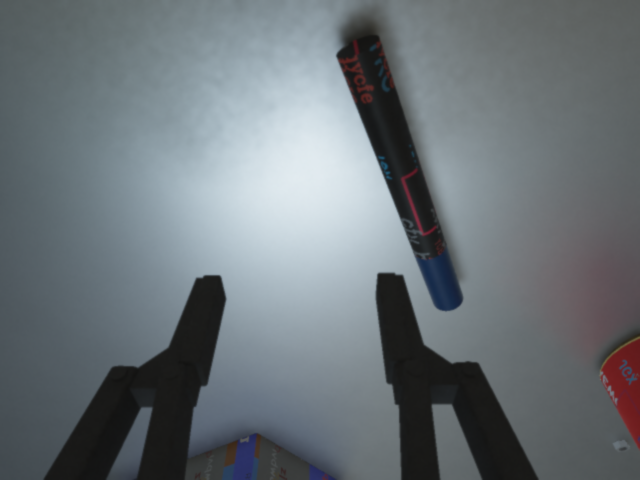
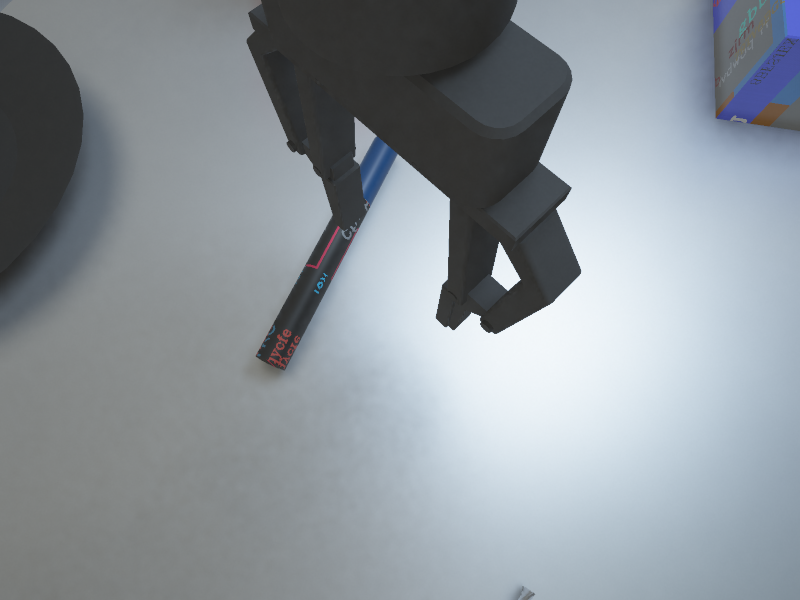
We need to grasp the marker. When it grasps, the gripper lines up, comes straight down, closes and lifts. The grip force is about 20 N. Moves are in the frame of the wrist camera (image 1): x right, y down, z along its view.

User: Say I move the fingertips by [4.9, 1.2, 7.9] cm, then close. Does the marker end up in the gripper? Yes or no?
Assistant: No

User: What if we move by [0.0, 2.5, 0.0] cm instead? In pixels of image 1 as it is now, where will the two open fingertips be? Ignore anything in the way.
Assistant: [224, 354] and [376, 352]

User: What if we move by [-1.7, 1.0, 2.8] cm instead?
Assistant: [198, 303] and [326, 301]

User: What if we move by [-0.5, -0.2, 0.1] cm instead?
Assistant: [210, 281] and [361, 279]

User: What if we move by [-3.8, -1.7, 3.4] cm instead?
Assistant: [153, 239] and [278, 237]

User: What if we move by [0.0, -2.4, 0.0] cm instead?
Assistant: [224, 220] and [376, 217]

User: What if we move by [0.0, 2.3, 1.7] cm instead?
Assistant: [233, 340] and [370, 338]

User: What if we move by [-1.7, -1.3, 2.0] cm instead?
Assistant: [193, 248] and [327, 246]
